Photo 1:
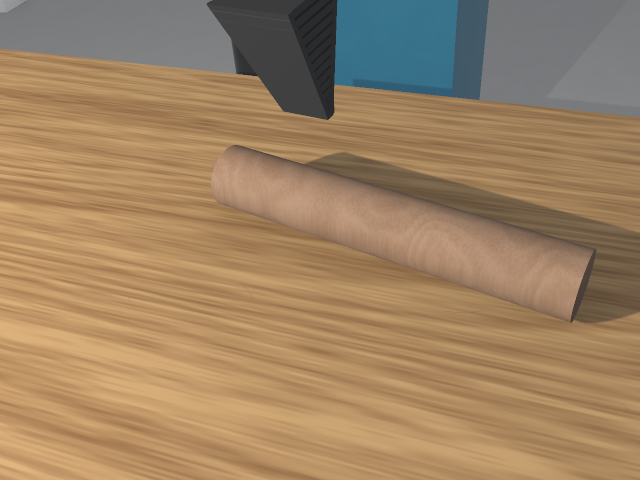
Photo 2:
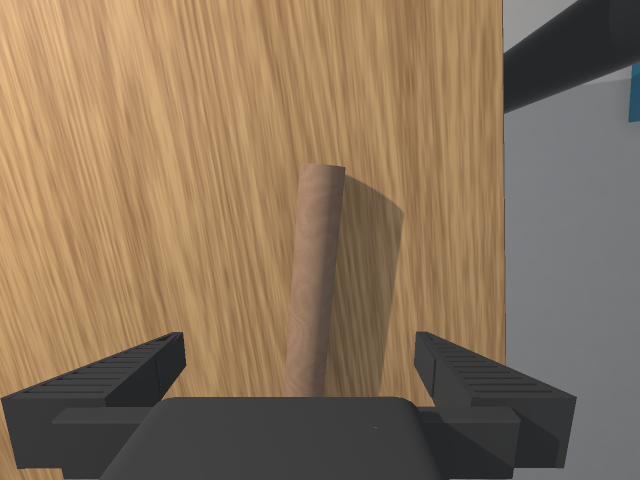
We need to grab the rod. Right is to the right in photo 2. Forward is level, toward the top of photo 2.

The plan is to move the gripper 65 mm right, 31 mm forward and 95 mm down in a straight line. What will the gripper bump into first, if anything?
The rod
